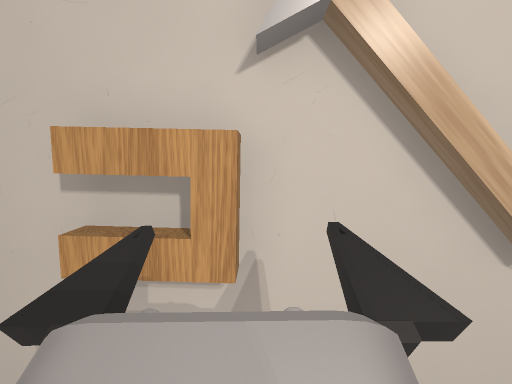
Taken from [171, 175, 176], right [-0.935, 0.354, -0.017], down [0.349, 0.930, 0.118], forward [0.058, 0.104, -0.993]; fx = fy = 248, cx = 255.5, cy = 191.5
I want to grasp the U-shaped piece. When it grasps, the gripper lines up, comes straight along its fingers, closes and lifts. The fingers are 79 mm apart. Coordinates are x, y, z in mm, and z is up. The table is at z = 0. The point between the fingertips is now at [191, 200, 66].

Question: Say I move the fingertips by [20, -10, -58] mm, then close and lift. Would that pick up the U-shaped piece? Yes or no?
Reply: Yes
